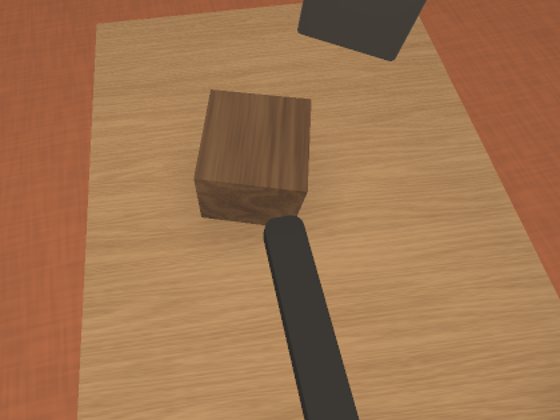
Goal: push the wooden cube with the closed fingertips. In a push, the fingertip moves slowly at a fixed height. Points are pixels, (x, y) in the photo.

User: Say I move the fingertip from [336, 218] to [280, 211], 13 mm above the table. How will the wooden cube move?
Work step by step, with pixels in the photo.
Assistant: In the photo, it goes mostly left.
The center of mass is at [252, 162]. Projected to the push's height, it's at [251, 174].
The push's line passes below the center of mass.
Pushing left, below the center of mass, turns it clockwise.
Answer: It slides, and turns clockwise by about 20° (seen from above).
